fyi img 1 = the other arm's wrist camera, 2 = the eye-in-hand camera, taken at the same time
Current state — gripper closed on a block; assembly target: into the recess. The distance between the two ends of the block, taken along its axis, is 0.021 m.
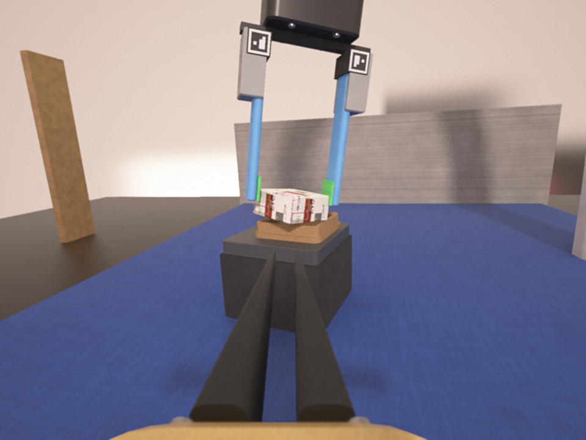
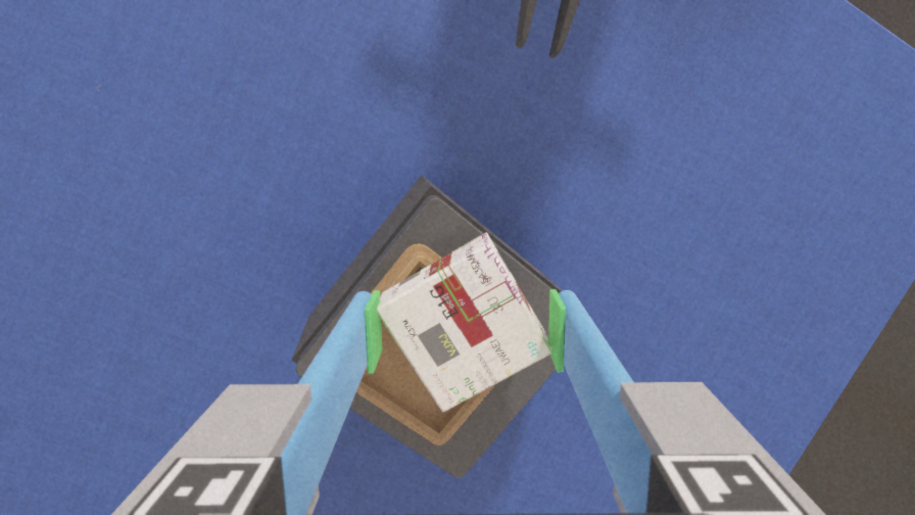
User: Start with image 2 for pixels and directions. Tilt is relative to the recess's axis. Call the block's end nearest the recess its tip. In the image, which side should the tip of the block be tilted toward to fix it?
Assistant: Left
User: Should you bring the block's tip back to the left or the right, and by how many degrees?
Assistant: The left, 7.8°
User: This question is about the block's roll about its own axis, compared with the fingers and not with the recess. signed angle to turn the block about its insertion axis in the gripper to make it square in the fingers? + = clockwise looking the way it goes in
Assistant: +30.3°
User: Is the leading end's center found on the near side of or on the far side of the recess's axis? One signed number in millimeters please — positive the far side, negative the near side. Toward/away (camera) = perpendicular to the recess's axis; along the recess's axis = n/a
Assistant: -14.5
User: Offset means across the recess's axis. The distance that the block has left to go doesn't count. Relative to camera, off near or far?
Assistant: Near
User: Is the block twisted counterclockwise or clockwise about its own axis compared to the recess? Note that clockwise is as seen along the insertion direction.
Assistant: Clockwise
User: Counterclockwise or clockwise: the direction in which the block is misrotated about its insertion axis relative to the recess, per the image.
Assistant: clockwise
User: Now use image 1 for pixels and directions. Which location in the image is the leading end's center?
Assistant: (290, 217)
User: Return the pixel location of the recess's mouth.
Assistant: (299, 217)
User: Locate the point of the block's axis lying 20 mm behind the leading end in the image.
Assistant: (292, 193)
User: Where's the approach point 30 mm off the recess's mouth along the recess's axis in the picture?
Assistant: (297, 184)
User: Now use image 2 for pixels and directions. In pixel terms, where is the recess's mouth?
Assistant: (430, 355)
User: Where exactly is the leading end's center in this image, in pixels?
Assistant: (464, 311)
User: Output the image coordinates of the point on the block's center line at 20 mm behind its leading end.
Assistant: (465, 330)
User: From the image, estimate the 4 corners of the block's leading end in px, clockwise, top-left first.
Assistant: (386, 292), (485, 235), (542, 330), (445, 383)
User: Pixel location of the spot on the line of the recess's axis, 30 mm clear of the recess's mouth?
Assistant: (437, 389)
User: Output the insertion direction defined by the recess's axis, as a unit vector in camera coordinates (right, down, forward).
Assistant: [-0.14, -0.22, 0.96]
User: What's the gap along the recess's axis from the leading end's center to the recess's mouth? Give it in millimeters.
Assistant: 5.0 mm
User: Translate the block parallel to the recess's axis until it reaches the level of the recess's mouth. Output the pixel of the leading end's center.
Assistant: (463, 307)
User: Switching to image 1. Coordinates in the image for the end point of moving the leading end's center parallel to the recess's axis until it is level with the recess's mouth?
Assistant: (290, 222)
